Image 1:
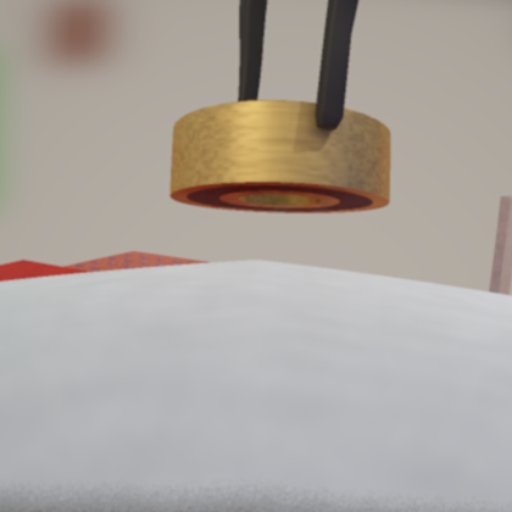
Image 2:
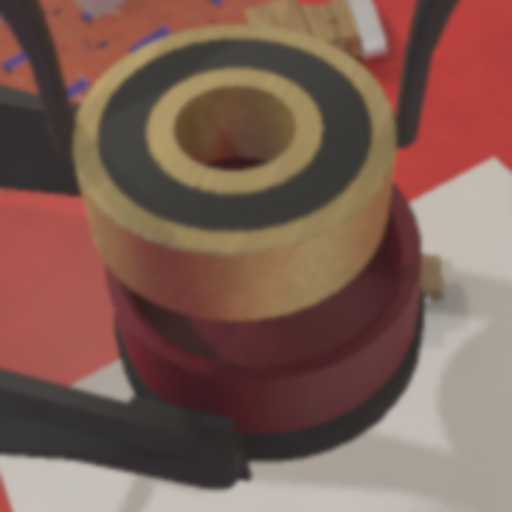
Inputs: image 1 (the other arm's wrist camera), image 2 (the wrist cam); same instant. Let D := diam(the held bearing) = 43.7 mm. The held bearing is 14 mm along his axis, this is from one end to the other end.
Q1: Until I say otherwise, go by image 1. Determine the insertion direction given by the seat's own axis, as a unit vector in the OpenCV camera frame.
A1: [-0.04, 0.98, 0.19]
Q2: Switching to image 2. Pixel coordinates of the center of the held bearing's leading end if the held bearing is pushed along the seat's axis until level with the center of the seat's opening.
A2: [245, 262]
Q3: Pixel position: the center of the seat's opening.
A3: [262, 245]
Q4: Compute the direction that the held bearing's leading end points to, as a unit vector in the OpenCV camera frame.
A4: [0.01, 0.61, 0.79]
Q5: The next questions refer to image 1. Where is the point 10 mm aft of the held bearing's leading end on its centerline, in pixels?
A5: [281, 151]
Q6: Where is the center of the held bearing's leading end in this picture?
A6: [279, 200]
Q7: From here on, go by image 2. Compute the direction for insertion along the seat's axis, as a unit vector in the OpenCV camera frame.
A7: [0.07, 0.62, 0.78]
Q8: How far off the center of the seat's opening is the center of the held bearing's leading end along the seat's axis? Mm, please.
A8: 15.2 mm
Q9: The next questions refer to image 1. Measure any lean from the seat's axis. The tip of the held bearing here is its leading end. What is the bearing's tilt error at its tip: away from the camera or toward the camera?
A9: The tip is off by 3° toward the camera.
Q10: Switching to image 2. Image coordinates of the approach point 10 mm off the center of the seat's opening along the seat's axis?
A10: [258, 203]
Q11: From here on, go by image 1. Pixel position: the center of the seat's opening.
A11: [256, 274]
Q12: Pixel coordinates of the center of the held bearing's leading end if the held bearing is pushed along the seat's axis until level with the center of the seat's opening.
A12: [277, 275]
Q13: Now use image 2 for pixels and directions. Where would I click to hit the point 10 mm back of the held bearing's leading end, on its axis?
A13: [235, 148]
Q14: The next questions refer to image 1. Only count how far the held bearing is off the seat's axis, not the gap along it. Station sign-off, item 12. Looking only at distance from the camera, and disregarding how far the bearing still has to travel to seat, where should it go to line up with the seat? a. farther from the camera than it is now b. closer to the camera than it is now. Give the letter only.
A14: a
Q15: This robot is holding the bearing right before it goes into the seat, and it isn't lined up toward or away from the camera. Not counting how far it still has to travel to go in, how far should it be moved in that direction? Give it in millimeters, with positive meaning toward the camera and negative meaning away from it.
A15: -1.2 mm
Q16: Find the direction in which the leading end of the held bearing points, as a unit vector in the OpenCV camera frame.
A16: [-0.03, 0.99, 0.14]
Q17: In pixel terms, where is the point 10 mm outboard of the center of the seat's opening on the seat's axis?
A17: [258, 225]
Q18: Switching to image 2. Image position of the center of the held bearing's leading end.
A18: [238, 197]
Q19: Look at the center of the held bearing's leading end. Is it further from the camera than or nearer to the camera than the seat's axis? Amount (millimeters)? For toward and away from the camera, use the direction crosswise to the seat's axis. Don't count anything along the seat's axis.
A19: 3.2 mm nearer
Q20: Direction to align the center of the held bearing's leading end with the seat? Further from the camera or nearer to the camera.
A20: further
